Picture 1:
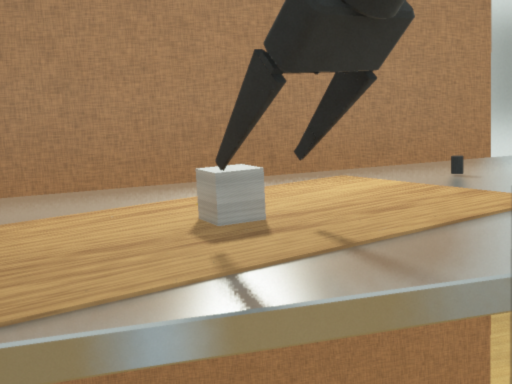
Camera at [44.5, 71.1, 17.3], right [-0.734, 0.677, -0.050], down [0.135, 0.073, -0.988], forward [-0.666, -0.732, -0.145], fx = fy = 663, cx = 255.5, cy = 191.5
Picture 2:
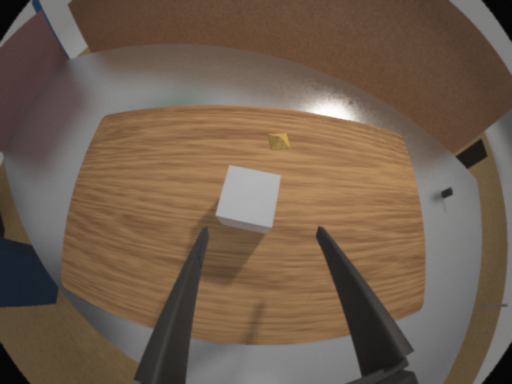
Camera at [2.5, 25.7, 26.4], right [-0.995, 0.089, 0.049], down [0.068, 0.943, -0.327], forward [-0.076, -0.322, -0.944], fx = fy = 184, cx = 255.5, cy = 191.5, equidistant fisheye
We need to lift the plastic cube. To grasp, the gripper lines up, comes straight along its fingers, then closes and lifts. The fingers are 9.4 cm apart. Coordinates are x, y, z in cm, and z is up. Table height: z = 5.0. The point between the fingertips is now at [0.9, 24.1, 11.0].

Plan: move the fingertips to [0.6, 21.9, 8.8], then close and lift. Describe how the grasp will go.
It's held firmly, and lifts cleanly.

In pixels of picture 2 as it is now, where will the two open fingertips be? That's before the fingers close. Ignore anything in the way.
[214, 212] and [308, 212]
